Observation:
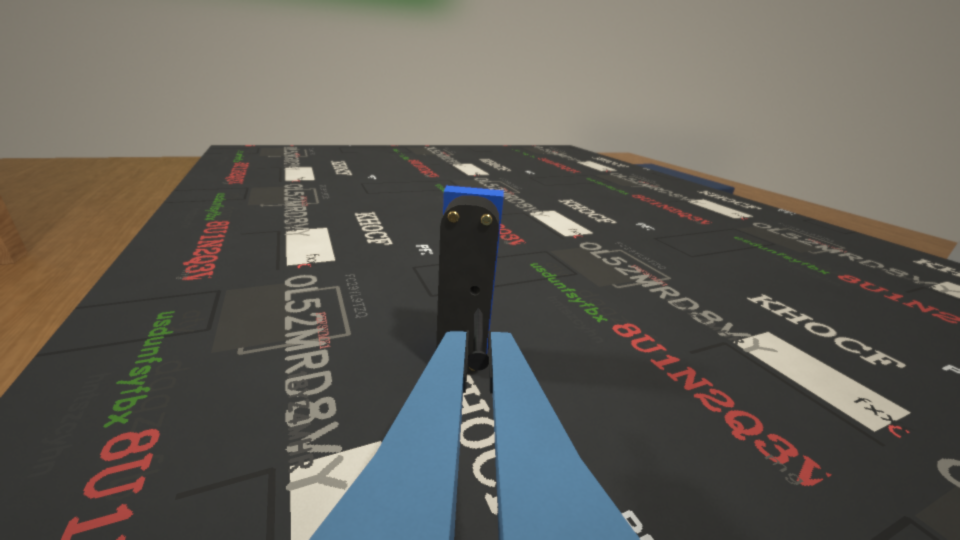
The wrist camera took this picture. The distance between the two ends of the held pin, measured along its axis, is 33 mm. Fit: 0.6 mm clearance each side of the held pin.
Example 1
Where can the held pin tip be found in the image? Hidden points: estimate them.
x=478, y=308
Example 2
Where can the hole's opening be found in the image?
x=474, y=290
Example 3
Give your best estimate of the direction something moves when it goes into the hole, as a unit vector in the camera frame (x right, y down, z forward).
[0.07, -0.44, 0.90]
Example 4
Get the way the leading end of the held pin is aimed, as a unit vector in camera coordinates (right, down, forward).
[0.01, -0.41, 0.91]
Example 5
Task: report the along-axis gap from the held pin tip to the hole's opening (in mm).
25.3 mm
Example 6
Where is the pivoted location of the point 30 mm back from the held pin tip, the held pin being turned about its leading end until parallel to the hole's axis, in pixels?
x=472, y=357
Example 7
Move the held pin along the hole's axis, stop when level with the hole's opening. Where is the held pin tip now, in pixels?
x=481, y=278
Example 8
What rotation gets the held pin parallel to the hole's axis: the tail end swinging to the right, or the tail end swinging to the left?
left
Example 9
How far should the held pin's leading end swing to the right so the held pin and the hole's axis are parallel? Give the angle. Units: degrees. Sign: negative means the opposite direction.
3
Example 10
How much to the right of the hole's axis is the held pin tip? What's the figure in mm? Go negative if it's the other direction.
2.4
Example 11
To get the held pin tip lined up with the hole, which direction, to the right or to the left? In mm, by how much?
left, 2.4 mm
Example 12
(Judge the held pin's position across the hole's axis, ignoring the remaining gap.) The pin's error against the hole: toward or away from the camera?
Toward
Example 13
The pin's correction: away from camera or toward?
Away from the camera.
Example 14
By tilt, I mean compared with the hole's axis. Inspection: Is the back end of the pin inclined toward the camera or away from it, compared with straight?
The back end is inclined 2° toward the camera.
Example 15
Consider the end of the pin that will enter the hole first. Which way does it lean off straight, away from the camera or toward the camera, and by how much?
Away from the camera, 2°
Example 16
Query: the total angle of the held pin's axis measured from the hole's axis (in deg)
4°
